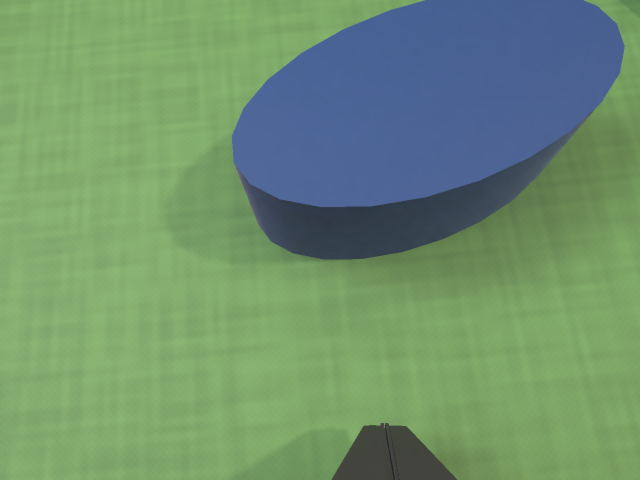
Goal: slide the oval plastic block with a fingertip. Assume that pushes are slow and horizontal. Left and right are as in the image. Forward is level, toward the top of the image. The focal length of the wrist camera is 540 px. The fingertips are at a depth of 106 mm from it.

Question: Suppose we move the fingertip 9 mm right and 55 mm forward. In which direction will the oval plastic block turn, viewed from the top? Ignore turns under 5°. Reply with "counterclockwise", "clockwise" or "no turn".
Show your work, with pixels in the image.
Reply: The push goes from (384, 436) to (414, 179).
In the image, it goes mostly up.
The center of mass is at (418, 134). Projected to the push's height, it's at (416, 139).
The push's line passes through the center of mass.
Pushing up, through the center of mass, slides it with almost no turn.
Answer: no turn

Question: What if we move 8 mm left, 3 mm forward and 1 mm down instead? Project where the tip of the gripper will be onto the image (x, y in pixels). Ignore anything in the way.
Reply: (343, 419)

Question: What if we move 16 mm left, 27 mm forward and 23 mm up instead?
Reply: (300, 273)

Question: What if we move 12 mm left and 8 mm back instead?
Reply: (325, 479)
